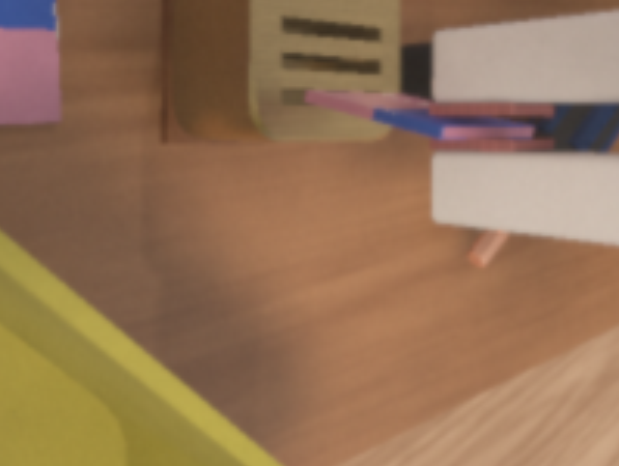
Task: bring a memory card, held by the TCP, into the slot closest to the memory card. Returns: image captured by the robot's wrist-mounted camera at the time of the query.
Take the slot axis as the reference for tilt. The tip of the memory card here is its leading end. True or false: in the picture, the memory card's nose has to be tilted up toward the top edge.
False
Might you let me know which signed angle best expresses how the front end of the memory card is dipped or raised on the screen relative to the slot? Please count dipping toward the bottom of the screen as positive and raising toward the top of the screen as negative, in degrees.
-11°
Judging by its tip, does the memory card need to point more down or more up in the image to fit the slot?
down
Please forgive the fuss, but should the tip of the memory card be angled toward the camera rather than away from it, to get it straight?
No
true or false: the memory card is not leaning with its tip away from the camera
true
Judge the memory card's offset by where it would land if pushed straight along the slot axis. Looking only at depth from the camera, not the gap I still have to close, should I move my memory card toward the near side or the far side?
Toward the far side.
